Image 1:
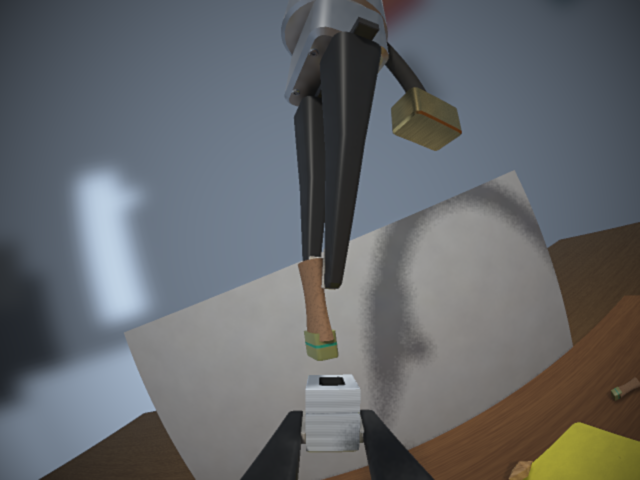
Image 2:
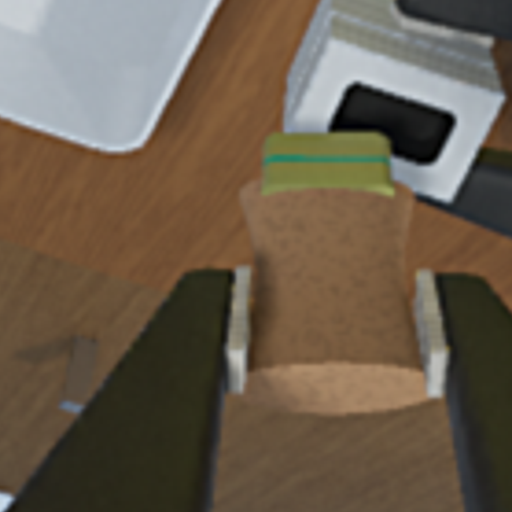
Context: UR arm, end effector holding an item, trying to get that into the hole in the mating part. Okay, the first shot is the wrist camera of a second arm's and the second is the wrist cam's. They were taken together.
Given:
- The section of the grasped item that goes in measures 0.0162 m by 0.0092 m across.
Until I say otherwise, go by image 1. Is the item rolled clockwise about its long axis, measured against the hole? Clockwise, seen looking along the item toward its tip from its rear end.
No
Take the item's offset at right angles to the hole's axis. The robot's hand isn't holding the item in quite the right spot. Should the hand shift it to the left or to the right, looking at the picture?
It should shift it to the right.
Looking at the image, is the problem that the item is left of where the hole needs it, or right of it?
It's left of it.
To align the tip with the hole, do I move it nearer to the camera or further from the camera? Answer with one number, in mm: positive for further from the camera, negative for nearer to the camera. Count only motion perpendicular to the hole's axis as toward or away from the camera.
-8.4
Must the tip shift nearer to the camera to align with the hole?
Yes
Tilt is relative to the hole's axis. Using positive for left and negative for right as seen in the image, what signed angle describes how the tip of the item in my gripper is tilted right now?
-7°
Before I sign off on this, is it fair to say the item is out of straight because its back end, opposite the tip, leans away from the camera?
No
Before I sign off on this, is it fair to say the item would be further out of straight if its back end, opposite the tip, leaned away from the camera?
No
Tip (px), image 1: (322, 356)
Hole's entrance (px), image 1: (331, 381)
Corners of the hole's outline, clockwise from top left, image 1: (318, 376), (342, 376), (346, 385), (318, 385)
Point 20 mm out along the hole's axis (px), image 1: (331, 331)
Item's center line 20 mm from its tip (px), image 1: (316, 309)
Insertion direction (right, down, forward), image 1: [0.00, 0.96, -0.26]
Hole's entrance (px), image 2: (392, 125)
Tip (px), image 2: (325, 157)
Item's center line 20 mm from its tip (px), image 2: (329, 261)
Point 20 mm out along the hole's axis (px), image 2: (400, 200)
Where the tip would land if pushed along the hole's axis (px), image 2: (326, 126)
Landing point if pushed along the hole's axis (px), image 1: (322, 376)
